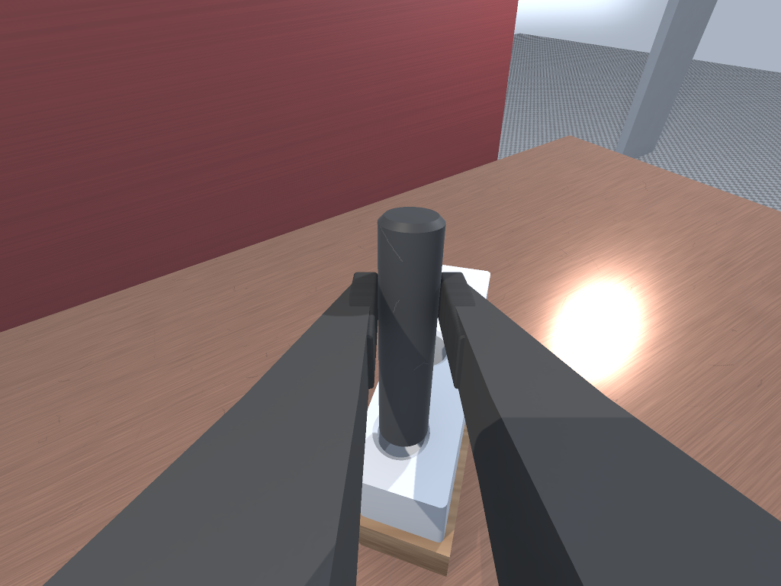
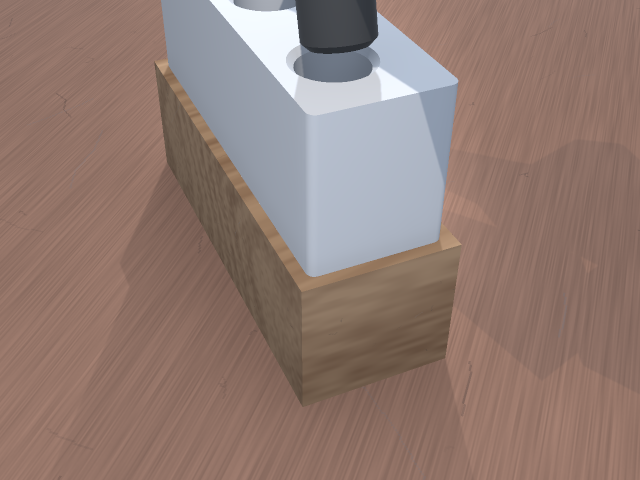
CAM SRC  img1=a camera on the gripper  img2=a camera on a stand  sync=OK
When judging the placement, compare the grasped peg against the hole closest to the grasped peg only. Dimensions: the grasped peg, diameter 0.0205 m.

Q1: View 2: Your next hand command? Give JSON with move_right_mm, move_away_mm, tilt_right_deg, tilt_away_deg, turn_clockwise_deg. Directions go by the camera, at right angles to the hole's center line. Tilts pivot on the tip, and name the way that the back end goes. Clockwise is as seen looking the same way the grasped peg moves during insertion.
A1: {"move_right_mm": -1.6, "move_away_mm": 0.0, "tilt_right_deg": 6, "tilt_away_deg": -14, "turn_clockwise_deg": 0}
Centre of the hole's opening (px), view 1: [401, 430]
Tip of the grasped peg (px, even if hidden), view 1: [403, 429]
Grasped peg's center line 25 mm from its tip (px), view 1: [405, 384]
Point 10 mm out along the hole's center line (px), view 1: [399, 419]
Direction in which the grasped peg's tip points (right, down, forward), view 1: [-0.01, 0.87, 0.49]
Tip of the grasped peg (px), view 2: [339, 46]
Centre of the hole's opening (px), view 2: [333, 59]
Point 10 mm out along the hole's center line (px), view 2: [333, 24]
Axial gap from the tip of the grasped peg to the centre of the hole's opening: 4 mm
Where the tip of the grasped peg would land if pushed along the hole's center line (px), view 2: [339, 59]
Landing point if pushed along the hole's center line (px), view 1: [403, 433]
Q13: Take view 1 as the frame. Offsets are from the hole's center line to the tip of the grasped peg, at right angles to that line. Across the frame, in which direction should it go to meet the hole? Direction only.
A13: left
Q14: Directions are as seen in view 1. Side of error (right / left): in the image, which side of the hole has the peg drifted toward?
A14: Right
